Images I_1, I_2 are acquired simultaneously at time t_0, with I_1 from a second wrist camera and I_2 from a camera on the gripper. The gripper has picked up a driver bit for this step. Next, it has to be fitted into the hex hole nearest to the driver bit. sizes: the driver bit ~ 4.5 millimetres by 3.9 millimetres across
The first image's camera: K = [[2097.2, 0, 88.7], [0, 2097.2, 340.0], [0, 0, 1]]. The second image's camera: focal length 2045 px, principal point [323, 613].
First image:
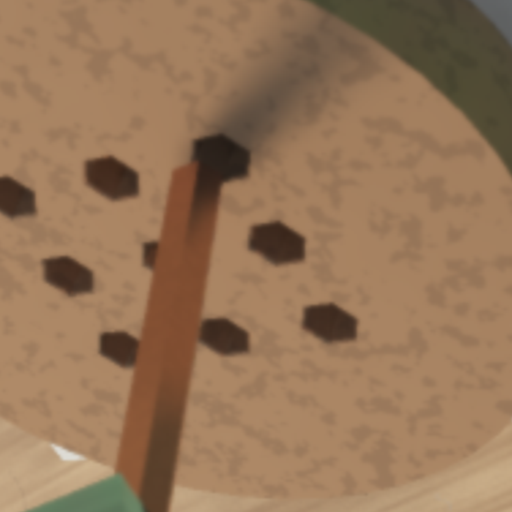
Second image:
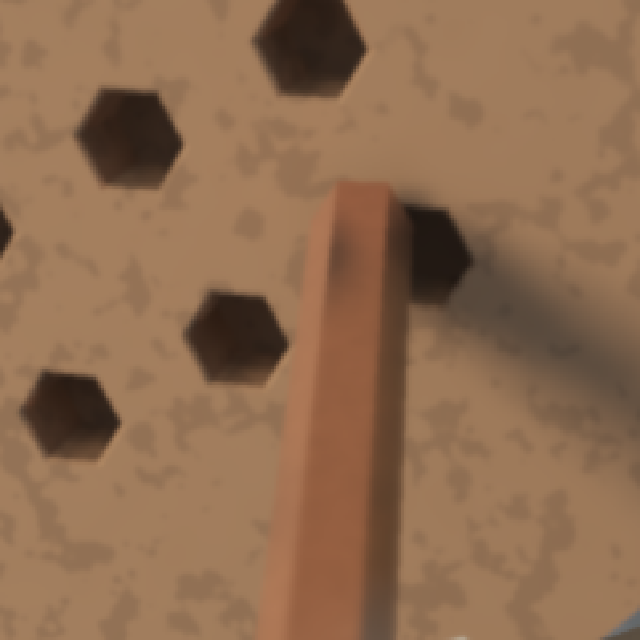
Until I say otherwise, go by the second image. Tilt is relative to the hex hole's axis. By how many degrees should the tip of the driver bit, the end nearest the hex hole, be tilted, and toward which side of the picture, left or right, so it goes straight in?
10° to the right
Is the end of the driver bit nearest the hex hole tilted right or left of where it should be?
left
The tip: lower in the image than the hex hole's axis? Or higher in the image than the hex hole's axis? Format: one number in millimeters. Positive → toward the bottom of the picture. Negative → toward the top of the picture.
-1.8
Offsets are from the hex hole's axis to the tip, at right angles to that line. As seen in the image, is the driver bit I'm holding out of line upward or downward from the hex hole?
upward
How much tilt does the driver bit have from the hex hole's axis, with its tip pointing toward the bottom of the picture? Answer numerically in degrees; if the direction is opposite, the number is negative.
-11
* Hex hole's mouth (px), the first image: [221, 158]
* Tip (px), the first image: [197, 181]
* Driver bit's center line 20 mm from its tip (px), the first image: [167, 352]
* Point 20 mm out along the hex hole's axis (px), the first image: [141, 355]
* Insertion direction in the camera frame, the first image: [0.32, -0.75, 0.58]
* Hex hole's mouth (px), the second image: [416, 257]
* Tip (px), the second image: [362, 219]
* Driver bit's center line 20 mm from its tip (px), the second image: [342, 452]
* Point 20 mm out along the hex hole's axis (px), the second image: [315, 399]
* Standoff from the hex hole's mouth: 0.6 mm
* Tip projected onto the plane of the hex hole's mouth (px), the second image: [365, 216]
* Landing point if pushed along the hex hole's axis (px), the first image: [200, 175]
